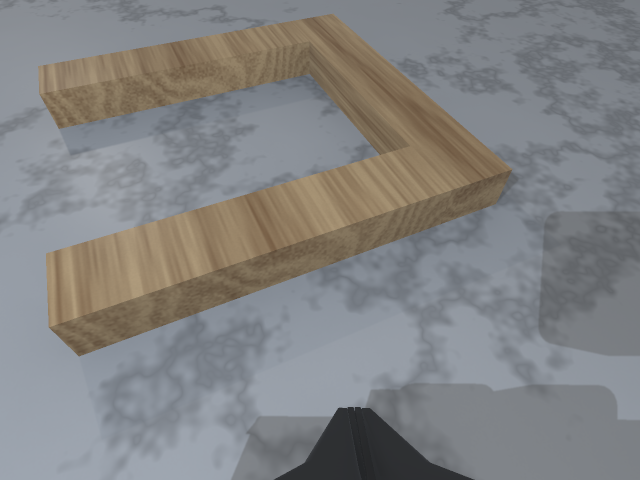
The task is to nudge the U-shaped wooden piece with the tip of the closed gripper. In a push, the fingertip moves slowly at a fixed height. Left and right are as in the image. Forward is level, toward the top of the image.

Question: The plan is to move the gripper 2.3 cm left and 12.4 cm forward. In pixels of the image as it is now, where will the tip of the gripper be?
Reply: (289, 138)

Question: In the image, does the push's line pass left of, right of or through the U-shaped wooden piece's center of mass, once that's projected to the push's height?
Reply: Through it

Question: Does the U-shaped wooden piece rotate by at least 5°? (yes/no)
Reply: no
